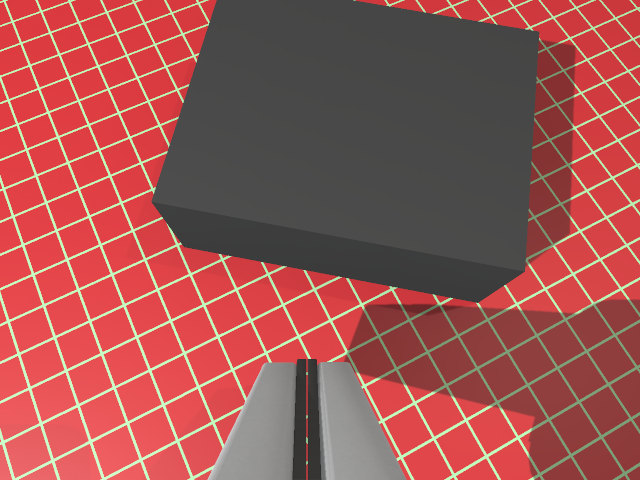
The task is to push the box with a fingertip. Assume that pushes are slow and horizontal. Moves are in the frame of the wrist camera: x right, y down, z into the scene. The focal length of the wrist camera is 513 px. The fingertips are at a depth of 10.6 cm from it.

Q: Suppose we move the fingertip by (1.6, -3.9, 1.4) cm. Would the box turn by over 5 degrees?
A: Yes

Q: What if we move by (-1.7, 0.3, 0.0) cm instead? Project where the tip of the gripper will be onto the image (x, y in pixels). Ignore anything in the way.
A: (224, 403)
